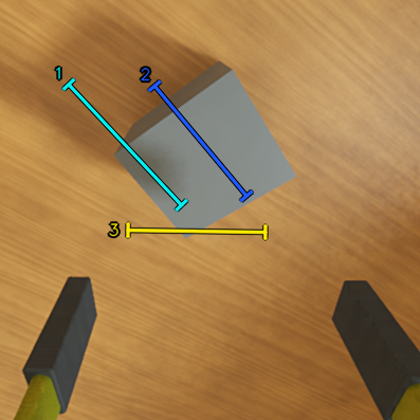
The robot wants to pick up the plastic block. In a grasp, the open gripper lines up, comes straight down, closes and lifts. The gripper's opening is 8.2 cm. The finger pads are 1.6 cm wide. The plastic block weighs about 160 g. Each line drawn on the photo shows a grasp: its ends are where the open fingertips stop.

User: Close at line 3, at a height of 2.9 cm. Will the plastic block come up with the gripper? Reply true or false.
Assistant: false
